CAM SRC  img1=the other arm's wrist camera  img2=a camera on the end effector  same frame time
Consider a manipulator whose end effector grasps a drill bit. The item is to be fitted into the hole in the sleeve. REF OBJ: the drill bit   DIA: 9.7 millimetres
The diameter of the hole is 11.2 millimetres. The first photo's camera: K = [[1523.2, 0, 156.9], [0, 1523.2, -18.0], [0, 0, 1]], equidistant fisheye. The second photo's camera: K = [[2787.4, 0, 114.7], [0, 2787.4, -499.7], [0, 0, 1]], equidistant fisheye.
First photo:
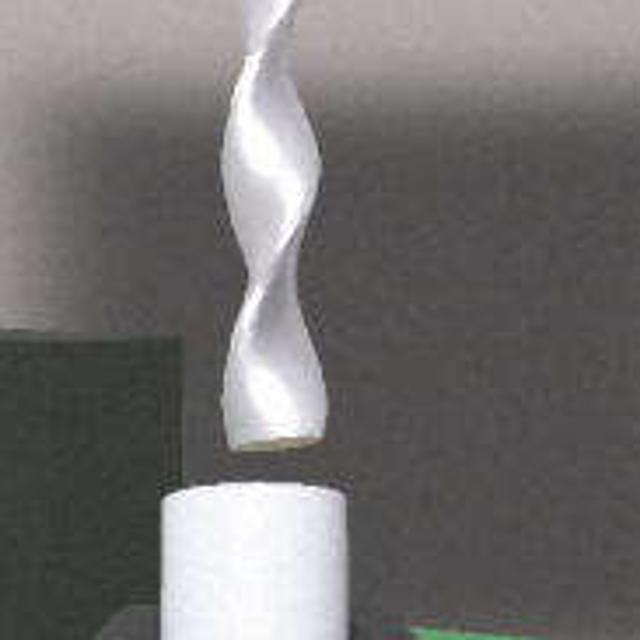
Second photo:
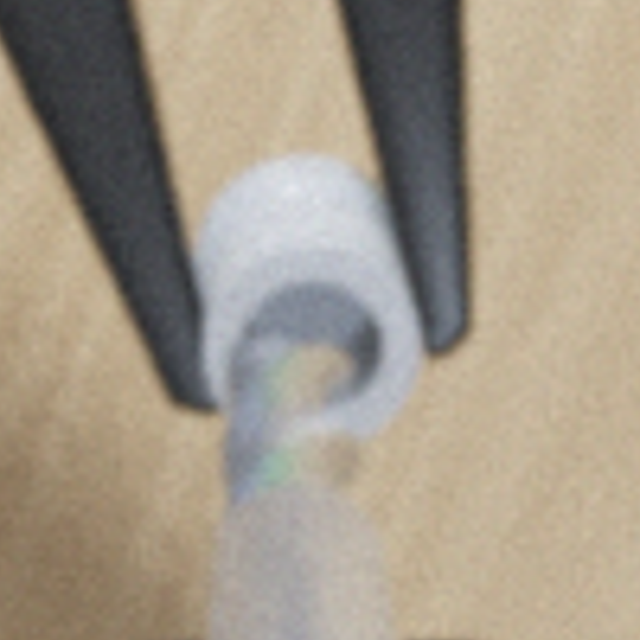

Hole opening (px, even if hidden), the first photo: x=254, y=501
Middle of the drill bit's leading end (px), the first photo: x=275, y=444
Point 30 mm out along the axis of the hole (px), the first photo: x=252, y=199
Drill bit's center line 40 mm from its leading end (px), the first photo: x=269, y=59
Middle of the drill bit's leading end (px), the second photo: x=288, y=370
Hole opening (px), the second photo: x=312, y=349
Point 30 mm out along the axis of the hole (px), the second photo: x=321, y=446
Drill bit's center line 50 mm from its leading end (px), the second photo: x=298, y=560
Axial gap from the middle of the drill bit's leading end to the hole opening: 5.4 mm
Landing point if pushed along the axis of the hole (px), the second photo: x=288, y=354
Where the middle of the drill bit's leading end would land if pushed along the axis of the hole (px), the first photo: x=275, y=501

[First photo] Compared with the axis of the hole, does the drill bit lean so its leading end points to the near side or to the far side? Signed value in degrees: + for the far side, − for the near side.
0

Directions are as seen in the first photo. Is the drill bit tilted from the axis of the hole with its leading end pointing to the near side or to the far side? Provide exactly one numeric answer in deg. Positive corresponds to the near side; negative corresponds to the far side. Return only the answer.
0

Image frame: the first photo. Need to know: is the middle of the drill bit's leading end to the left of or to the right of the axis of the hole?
Right

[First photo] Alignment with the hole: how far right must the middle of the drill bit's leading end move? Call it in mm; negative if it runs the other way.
-1.9

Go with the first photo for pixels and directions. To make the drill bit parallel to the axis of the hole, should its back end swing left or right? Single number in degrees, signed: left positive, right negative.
0
